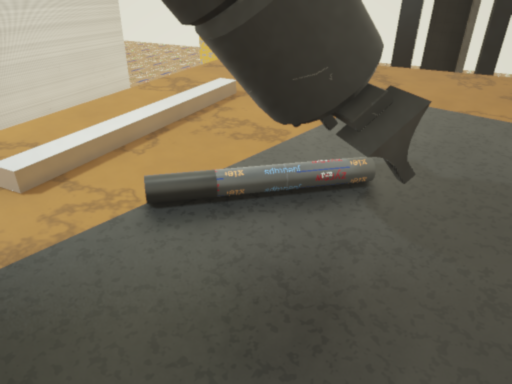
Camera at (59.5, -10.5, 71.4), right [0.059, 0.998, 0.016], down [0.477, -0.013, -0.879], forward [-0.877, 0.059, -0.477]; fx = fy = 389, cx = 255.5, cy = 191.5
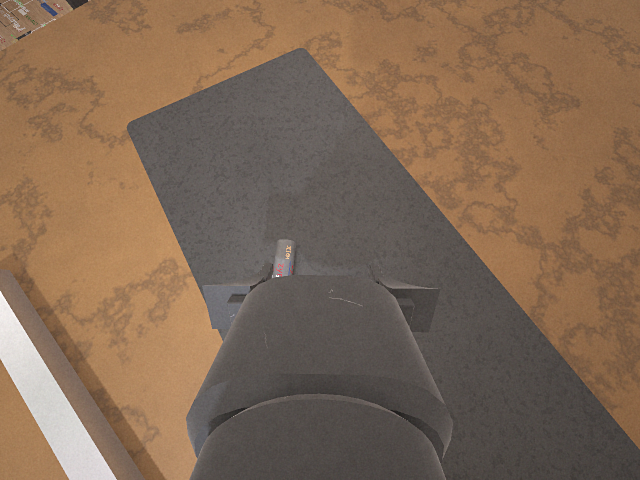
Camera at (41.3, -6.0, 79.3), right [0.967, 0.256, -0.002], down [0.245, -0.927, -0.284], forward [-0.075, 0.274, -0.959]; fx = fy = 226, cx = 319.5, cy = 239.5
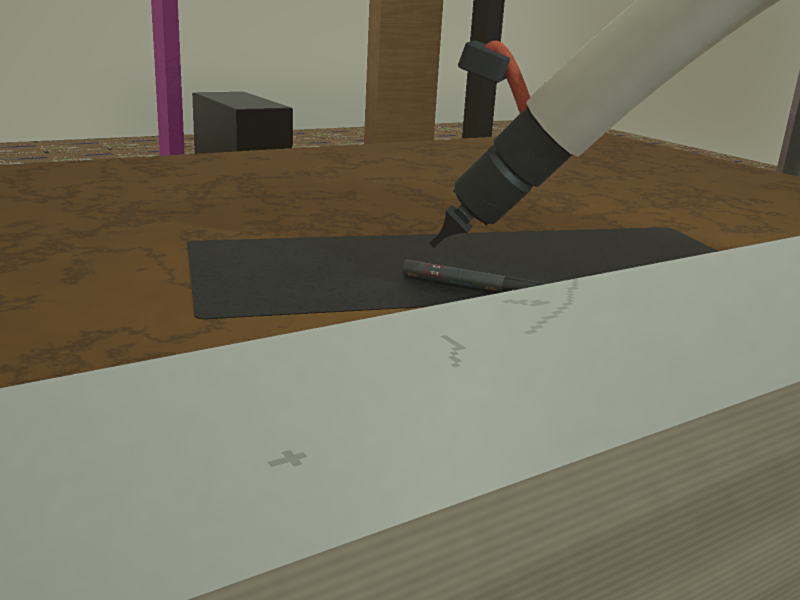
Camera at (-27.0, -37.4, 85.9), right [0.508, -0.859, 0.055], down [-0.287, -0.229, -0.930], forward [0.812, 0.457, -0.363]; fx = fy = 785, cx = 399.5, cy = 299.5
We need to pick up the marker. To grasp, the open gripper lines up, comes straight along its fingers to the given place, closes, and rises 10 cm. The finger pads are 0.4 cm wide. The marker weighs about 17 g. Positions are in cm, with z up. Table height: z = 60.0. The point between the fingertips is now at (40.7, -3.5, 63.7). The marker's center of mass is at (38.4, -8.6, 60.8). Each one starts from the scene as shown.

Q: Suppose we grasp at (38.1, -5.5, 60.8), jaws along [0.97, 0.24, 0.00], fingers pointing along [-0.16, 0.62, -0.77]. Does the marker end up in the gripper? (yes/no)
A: yes

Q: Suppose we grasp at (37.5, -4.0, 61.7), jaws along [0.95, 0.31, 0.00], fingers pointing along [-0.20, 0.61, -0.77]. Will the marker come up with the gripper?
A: No

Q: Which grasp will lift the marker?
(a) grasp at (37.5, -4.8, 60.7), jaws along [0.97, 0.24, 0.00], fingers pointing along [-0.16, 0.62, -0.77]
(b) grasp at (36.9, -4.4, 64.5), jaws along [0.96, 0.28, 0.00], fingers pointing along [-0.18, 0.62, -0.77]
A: (a)

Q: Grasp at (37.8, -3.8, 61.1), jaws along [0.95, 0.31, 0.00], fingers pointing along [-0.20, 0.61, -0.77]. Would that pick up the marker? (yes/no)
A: yes

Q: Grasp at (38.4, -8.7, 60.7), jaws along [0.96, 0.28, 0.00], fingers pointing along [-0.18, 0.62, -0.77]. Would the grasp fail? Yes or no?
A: No

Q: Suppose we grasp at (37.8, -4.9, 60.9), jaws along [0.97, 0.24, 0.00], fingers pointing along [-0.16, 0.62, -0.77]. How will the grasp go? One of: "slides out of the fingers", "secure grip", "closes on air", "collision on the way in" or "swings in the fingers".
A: secure grip
